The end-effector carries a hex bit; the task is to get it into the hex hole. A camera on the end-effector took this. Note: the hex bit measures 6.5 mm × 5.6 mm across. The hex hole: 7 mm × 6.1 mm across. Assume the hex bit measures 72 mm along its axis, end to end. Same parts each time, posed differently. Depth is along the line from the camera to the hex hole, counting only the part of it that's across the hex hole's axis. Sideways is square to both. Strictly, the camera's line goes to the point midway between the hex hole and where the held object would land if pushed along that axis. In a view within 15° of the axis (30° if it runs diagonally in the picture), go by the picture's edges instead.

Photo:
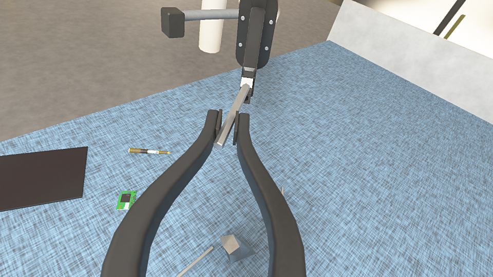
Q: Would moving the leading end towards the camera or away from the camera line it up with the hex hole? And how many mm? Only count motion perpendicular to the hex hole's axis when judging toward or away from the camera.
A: away, 13 mm

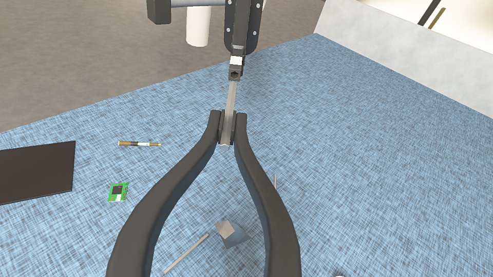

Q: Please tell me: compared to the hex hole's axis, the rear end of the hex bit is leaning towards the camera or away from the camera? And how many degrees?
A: 0 degrees

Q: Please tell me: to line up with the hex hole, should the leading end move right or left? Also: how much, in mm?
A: 0 mm

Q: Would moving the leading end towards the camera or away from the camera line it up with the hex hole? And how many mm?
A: 0 mm

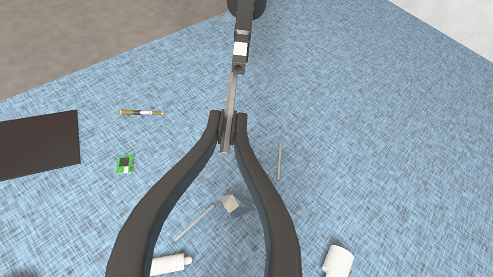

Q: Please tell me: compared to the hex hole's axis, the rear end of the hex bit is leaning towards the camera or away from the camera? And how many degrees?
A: 0 degrees

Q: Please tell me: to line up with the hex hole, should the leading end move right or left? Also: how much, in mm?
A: right, 3 mm

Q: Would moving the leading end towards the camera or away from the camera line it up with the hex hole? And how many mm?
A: towards, 6 mm

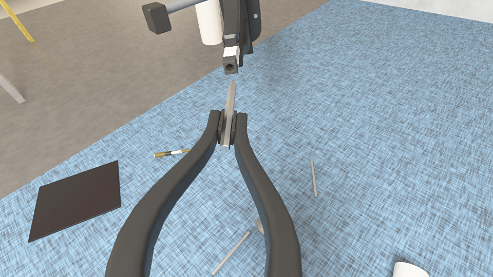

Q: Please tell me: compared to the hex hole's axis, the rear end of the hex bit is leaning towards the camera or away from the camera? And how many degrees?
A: towards, 2 degrees

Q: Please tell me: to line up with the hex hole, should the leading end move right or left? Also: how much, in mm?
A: left, 4 mm

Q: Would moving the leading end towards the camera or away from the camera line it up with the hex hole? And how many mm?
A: towards, 10 mm

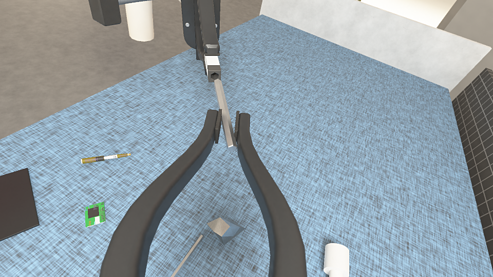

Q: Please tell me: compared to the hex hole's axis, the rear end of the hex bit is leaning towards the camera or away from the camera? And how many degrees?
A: 0 degrees

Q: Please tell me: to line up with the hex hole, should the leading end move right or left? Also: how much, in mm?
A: left, 1 mm

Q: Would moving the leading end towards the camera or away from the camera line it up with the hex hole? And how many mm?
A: away, 1 mm

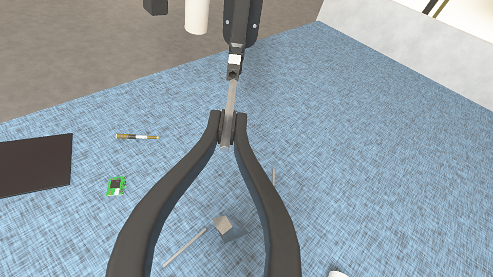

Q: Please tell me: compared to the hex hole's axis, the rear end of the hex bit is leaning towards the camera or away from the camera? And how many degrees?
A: 0 degrees

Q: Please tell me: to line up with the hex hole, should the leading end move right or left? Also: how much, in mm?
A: left, 1 mm

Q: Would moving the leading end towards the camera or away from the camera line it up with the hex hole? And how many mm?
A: 0 mm

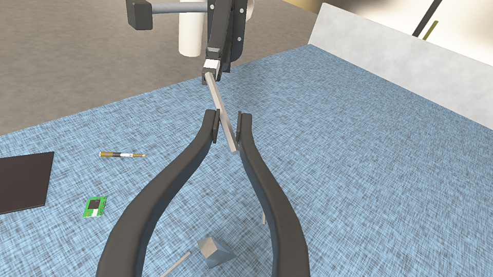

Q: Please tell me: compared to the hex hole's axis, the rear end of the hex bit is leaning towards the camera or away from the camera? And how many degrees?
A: away, 9 degrees

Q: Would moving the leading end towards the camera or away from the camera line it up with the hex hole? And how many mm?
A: away, 5 mm

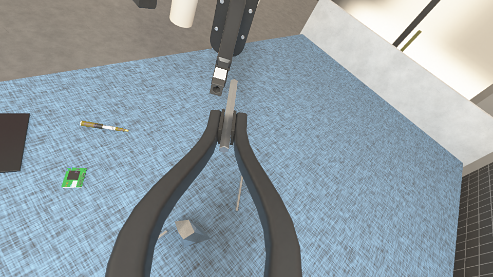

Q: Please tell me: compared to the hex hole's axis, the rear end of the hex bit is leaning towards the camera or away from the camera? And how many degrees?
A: 0 degrees

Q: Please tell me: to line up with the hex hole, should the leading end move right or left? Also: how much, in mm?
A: left, 13 mm

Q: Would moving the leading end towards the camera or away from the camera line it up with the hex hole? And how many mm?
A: away, 12 mm
